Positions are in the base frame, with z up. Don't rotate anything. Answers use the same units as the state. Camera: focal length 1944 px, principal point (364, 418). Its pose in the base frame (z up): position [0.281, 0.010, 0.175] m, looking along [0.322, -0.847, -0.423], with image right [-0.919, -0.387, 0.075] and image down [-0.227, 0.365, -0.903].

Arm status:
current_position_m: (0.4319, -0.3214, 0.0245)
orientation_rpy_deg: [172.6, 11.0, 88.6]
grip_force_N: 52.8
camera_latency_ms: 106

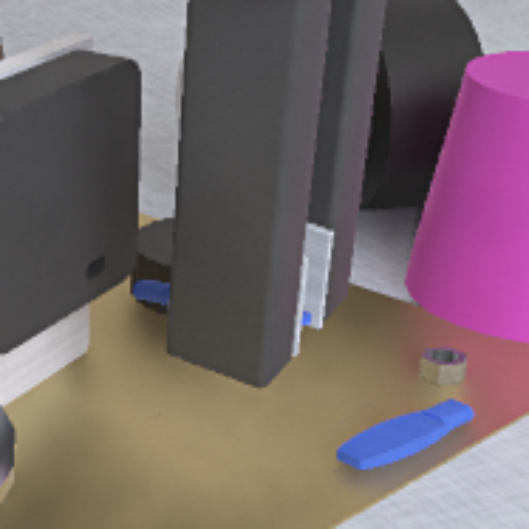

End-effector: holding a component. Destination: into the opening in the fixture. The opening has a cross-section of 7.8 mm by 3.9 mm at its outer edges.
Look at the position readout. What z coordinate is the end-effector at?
0.0245
